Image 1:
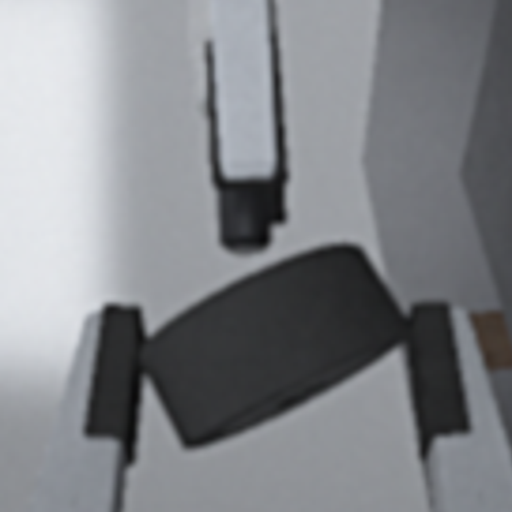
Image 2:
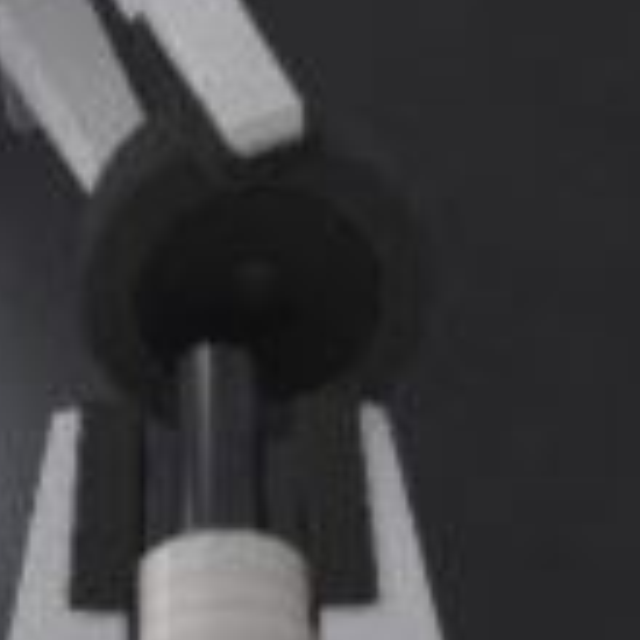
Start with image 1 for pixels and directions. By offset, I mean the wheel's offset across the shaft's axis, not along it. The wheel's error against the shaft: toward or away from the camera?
Away

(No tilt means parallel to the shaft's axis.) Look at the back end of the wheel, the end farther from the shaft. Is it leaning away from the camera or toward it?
Toward it

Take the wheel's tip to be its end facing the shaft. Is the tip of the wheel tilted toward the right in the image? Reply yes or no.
no

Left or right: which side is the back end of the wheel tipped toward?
Right

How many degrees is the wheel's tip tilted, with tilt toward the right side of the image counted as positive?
-24°
